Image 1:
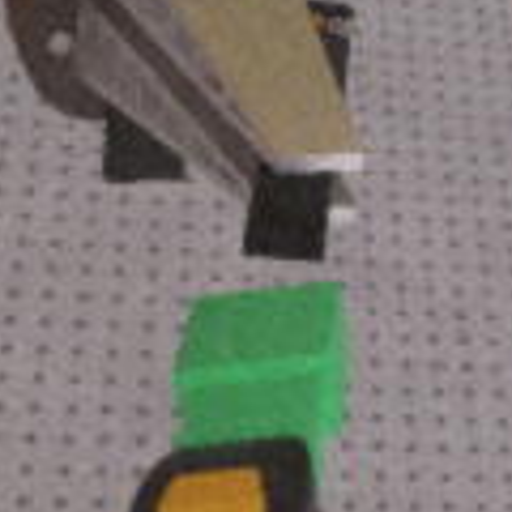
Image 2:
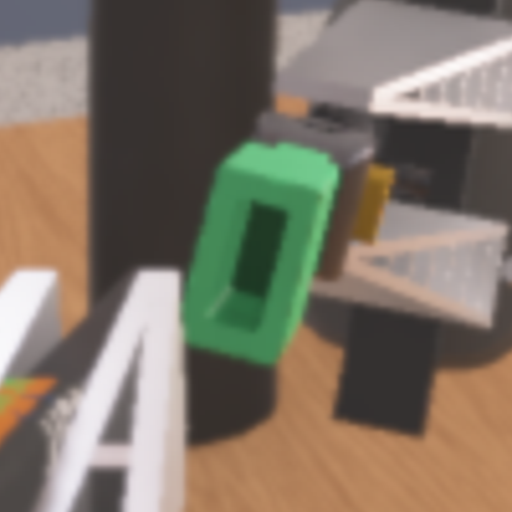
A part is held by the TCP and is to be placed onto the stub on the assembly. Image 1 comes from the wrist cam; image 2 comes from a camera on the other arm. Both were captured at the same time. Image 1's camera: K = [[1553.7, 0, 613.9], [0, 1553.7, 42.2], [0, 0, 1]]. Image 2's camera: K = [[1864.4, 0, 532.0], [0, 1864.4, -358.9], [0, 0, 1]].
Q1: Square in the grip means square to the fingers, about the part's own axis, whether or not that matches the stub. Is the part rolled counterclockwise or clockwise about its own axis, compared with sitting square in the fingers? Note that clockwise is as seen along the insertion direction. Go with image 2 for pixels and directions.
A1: counterclockwise

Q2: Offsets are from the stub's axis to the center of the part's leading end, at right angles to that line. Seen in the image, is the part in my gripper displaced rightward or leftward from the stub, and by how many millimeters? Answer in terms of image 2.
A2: Rightward, 3.8 mm

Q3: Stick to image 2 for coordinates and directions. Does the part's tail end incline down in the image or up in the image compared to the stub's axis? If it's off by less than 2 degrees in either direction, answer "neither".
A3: neither

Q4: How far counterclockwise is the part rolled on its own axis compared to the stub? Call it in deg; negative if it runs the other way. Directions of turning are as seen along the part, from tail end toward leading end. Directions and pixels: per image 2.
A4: 14

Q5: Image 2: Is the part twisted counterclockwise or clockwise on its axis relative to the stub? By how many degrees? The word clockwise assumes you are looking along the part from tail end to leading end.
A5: 14 degrees counterclockwise

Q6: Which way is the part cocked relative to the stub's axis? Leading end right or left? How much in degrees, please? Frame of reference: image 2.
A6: 0 degrees
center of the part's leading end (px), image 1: (272, 326)
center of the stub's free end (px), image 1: (284, 244)
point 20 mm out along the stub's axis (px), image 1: (273, 313)
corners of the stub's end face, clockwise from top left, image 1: (244, 225), (327, 234), (323, 263), (241, 254)
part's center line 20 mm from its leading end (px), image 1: (256, 414)
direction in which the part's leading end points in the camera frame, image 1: [-0.12, -0.34, 0.93]
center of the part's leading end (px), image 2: (248, 265)
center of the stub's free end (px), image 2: (153, 337)
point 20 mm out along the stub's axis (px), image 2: (194, 287)
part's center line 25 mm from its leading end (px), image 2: (280, 222)
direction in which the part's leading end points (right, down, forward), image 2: [0.00, -0.13, -0.99]
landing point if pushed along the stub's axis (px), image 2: (196, 336)
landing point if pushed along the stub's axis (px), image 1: (288, 221)
